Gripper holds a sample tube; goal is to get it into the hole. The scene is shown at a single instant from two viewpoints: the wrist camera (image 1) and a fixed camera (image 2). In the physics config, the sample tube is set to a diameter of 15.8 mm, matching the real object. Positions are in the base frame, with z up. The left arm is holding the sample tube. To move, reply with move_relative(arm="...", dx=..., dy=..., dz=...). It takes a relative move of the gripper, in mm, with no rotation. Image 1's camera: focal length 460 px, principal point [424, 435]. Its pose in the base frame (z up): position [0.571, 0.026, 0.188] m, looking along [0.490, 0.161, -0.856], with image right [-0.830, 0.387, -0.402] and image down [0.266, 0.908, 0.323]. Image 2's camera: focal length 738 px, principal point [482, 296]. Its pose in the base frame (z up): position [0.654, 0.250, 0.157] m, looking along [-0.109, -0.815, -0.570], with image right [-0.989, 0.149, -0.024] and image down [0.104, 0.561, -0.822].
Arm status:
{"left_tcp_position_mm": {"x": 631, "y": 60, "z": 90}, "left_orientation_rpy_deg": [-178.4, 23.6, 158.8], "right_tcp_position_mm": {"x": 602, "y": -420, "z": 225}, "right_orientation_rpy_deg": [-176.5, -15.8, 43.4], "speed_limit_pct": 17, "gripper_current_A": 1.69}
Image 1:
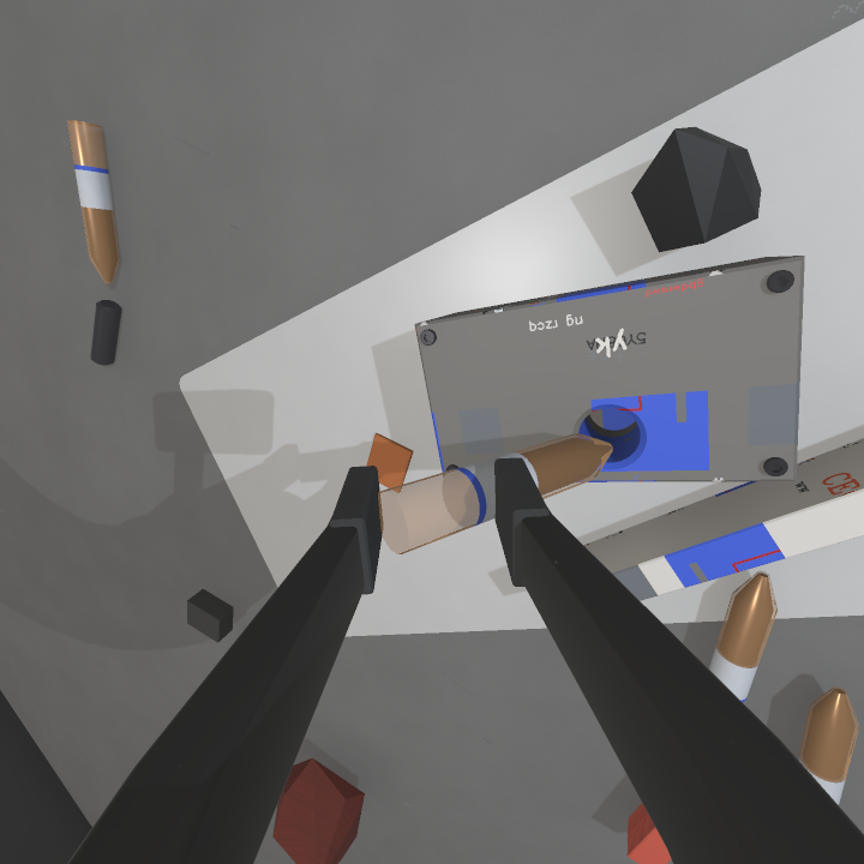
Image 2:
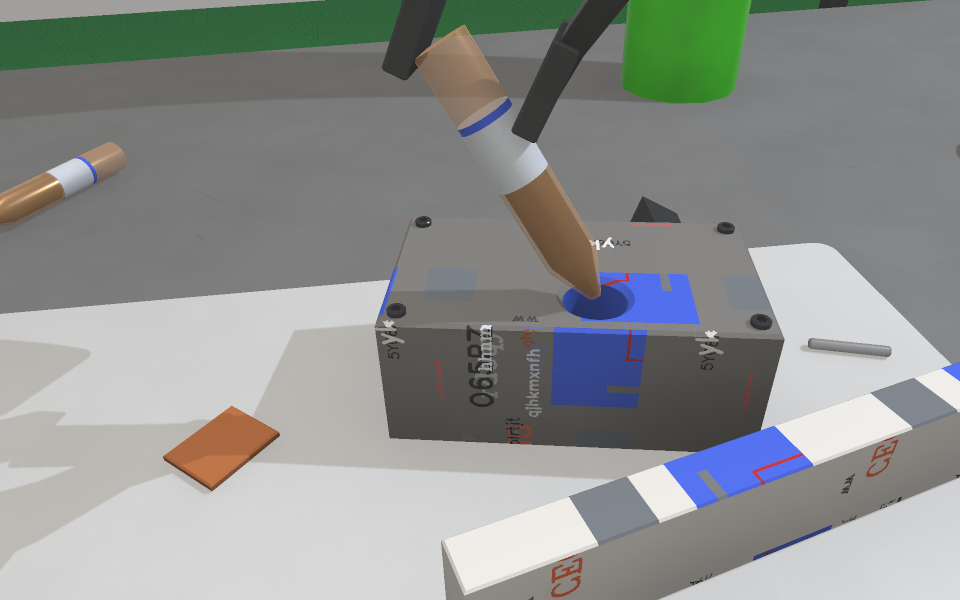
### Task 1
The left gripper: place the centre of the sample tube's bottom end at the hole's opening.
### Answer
move_relative(arm="left", dx=-1, dy=-3, dz=-2)
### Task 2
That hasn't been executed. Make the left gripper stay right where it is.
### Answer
move_relative(arm="left", dx=0, dy=0, dz=0)
